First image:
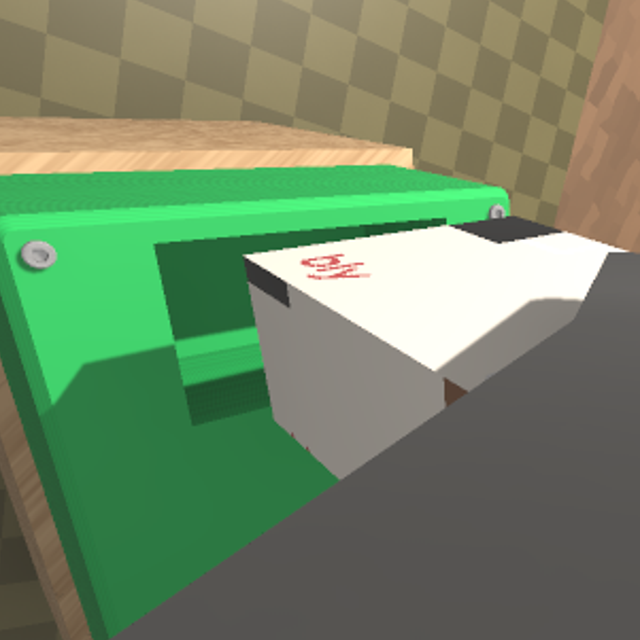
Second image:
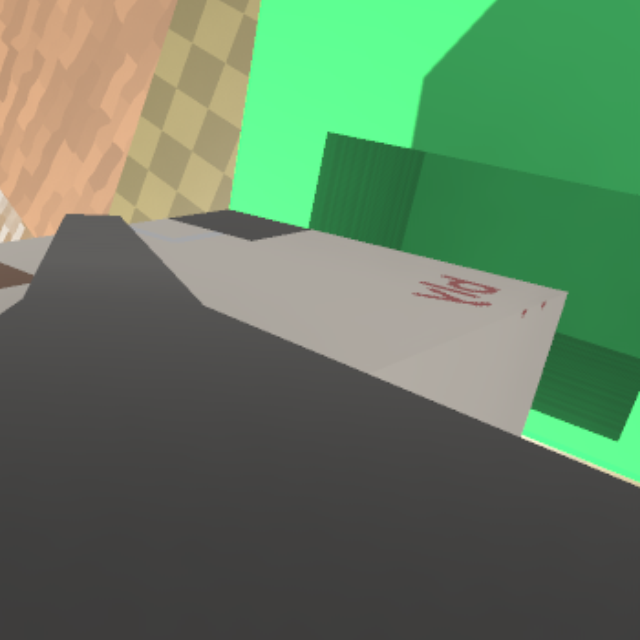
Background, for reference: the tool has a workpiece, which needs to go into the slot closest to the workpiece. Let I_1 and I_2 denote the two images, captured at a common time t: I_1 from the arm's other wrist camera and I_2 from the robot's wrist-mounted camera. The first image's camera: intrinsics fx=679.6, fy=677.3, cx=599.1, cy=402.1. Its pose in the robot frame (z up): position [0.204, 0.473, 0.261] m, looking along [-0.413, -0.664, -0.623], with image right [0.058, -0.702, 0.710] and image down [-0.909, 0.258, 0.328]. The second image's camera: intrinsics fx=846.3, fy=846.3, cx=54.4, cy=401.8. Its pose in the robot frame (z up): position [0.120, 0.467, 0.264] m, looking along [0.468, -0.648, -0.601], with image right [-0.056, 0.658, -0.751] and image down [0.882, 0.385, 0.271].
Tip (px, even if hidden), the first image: (401, 308)
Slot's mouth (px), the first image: (330, 313)
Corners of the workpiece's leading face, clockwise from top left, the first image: (246, 258), (509, 218), (509, 343), (275, 413)
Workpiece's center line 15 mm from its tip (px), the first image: (449, 334)
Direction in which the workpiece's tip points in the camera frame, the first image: [-0.71, -0.37, 0.60]
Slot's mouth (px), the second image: (461, 274)
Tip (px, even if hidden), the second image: (356, 337)
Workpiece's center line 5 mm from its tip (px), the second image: (337, 344)
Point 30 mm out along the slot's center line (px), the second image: (358, 314)
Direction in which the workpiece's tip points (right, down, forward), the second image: [0.75, -0.23, 0.62]
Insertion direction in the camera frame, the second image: [0.75, -0.27, 0.60]
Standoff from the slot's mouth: 23.1 mm
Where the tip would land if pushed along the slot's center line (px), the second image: (432, 305)
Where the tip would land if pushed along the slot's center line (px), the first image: (341, 280)
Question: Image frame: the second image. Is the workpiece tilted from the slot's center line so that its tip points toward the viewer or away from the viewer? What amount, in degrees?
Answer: 2° away
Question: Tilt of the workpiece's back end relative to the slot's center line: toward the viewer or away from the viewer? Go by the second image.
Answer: Toward
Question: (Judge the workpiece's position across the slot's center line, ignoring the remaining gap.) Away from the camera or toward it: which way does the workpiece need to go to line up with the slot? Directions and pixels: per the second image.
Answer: toward
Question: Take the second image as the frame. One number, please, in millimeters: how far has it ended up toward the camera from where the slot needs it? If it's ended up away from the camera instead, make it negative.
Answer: -6.3 mm
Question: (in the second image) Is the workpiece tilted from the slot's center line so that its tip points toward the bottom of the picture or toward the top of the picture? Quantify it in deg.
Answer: 2° down
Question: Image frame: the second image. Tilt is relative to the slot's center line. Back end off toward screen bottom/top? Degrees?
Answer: Toward screen top, 2°
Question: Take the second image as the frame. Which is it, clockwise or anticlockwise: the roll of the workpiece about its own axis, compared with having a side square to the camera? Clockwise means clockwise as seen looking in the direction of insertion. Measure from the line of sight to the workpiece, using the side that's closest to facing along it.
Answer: Clockwise
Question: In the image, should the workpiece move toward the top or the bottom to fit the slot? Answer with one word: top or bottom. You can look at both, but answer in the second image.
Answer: top
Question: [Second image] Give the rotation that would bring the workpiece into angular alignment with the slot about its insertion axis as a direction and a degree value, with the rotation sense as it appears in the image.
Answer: clockwise 2 deg
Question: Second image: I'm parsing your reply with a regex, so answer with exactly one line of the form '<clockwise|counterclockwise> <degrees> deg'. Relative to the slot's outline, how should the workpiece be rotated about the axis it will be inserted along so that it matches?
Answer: clockwise 2 deg
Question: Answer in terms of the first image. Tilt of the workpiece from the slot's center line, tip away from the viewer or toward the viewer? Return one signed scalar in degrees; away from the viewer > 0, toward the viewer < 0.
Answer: -1
